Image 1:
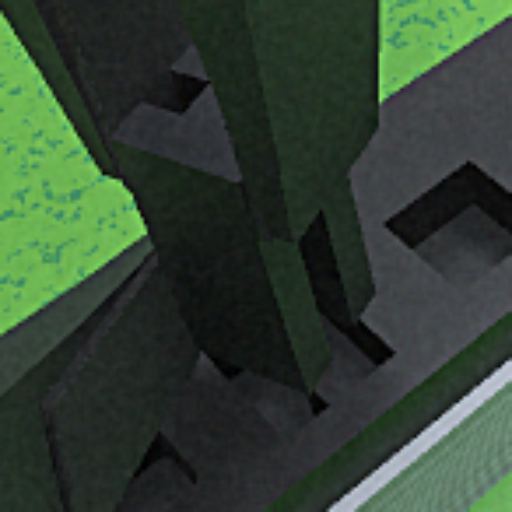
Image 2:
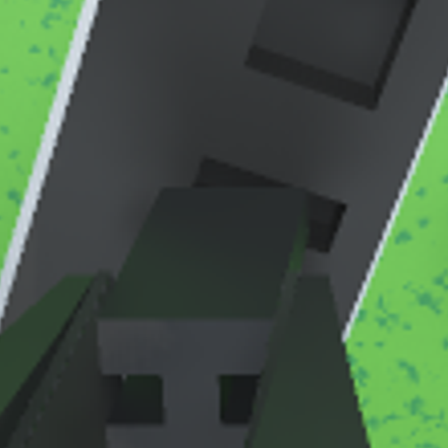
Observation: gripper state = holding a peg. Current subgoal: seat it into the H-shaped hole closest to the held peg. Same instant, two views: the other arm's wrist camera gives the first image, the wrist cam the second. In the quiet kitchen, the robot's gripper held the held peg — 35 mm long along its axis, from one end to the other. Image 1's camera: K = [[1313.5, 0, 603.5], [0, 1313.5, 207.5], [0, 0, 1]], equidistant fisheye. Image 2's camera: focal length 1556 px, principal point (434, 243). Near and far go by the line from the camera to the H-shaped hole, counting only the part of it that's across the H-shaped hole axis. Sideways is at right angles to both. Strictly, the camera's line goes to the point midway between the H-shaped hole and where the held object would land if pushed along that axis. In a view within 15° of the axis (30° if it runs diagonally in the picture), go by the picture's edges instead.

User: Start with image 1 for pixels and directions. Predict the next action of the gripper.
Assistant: Tilt the peg's tail end 3 degrees towards the camera, pivoting on its leading end. Roll it 21 degrees clockwise, as seen from its tail end. Shift the peg 1.6 mm towards the camera. Then guide it straight in.
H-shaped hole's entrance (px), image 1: (297, 352)
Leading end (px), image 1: (286, 321)
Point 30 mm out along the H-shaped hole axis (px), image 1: (248, 191)
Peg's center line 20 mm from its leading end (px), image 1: (249, 207)
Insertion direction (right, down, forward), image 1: [-0.02, 0.63, 0.78]
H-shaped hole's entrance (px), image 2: (251, 246)
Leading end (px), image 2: (237, 254)
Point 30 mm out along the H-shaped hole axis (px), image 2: (232, 369)
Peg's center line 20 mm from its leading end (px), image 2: (213, 329)
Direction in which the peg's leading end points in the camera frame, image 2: [0.00, -0.36, 0.93]
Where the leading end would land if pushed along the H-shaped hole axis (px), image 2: (240, 238)
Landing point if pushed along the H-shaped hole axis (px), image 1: (293, 342)
